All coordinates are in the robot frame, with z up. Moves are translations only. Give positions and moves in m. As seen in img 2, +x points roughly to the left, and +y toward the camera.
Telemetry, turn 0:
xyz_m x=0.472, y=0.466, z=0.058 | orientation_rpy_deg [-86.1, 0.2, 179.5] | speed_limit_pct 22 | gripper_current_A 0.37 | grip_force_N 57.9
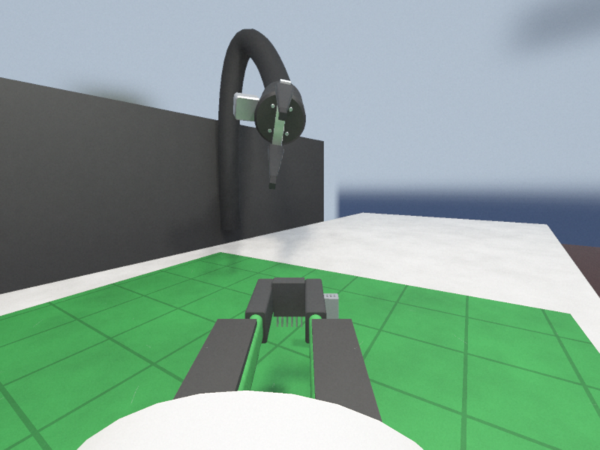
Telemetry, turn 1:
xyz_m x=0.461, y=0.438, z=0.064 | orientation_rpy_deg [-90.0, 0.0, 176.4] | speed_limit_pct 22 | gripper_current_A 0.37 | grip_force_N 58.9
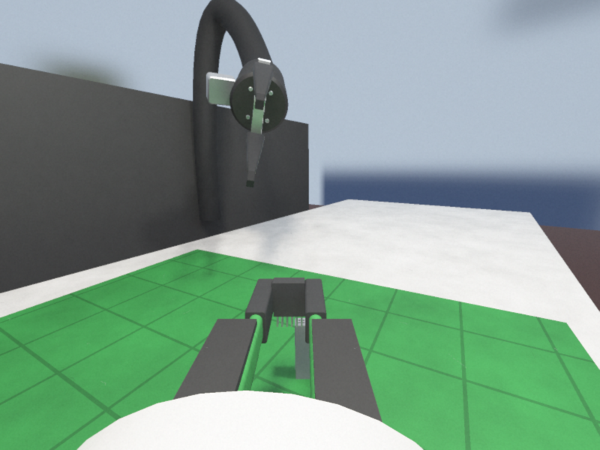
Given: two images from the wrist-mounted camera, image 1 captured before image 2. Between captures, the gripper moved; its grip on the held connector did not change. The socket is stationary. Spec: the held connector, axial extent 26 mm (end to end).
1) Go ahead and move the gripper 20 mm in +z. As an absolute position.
x=0.461, y=0.438, z=0.084

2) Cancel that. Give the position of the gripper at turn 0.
x=0.472, y=0.466, z=0.058

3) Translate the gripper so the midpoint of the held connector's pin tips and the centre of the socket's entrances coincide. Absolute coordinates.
x=0.449, y=0.419, z=0.054
